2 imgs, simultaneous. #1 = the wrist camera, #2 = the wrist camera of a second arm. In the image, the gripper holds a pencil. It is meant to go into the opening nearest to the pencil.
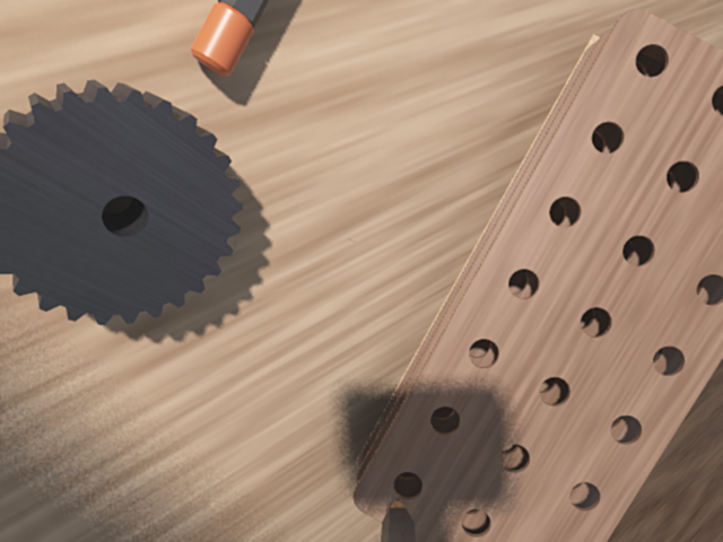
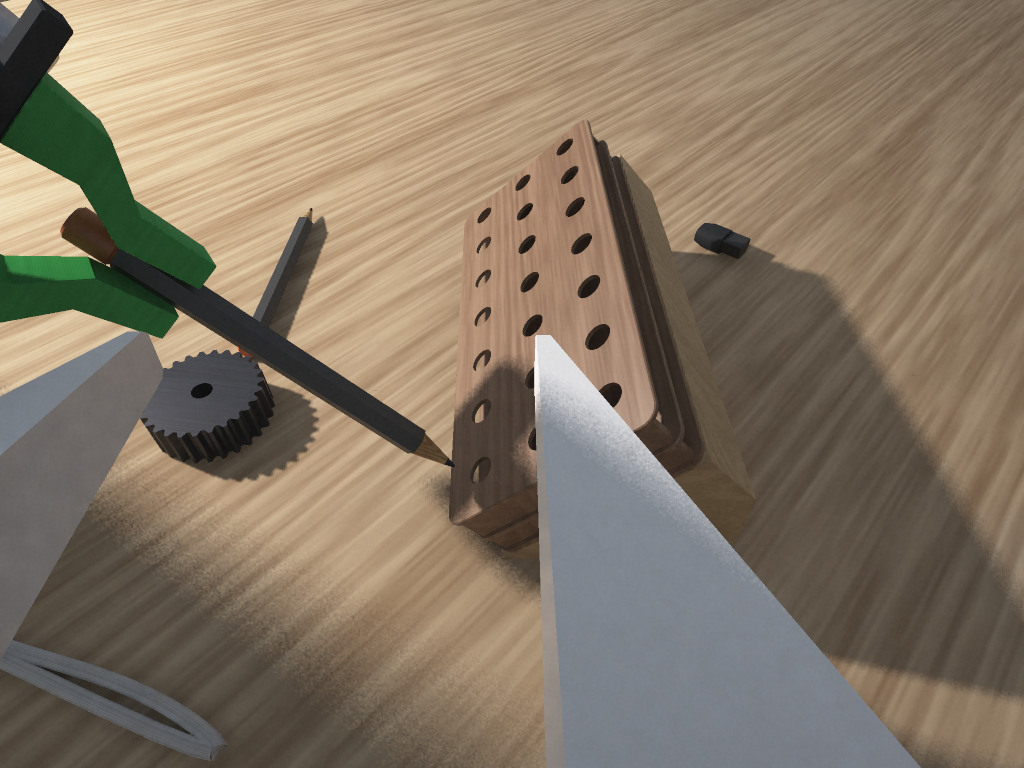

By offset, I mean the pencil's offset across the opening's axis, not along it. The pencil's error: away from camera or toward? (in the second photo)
Away from the camera.
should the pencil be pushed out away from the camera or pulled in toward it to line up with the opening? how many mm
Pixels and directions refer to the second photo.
pulled in toward the camera, 1.2 mm
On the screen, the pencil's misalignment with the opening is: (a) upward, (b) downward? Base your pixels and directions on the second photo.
(b) downward
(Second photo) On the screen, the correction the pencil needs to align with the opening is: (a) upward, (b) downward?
(a) upward
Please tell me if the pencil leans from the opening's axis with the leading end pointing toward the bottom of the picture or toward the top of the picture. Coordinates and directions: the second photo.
Down
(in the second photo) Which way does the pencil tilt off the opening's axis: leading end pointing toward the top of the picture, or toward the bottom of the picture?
Down
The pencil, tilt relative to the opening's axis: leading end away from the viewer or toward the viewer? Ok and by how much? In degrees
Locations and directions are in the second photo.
Toward, 8°
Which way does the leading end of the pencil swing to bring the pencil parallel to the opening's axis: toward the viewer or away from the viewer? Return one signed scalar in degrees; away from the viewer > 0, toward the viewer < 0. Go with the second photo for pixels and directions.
+8
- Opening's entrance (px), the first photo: (407,486)
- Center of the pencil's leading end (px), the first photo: (397,500)
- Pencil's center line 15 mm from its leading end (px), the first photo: (398,518)
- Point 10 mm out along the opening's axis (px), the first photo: (408,500)
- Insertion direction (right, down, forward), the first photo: [0.07, -0.08, 0.99]
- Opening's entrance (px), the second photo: (480,470)
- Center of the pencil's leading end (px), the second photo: (454,466)
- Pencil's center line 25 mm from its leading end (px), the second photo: (399,431)
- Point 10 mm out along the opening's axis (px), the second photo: (461,458)
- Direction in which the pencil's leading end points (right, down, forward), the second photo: [0.72, 0.54, 0.43]
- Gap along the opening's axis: 10.2 mm
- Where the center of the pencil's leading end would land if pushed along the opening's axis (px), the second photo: (473,477)
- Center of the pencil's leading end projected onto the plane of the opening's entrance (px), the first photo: (397,485)
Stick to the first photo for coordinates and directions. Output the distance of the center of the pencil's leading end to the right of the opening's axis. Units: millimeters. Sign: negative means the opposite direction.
-3.9
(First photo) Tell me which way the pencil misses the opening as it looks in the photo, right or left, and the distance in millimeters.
Left, 3.9 millimeters
